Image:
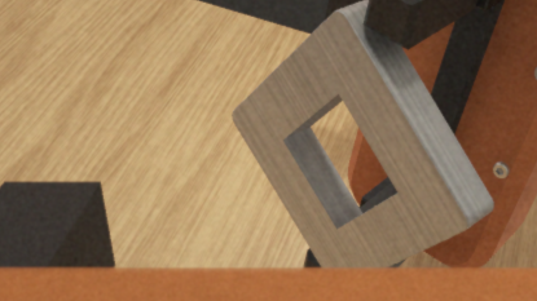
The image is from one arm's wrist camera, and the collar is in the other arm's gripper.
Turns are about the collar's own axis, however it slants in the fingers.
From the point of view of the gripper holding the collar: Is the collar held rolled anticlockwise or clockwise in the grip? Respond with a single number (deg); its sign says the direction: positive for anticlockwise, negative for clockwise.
31

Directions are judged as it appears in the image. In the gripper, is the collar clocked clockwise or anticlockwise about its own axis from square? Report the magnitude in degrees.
Clockwise, 31 deg

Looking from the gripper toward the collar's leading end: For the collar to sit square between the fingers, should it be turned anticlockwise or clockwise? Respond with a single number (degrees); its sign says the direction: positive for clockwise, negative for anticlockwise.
31

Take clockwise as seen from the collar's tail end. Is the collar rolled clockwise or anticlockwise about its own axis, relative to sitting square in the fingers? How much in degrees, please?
Anticlockwise, 31 deg
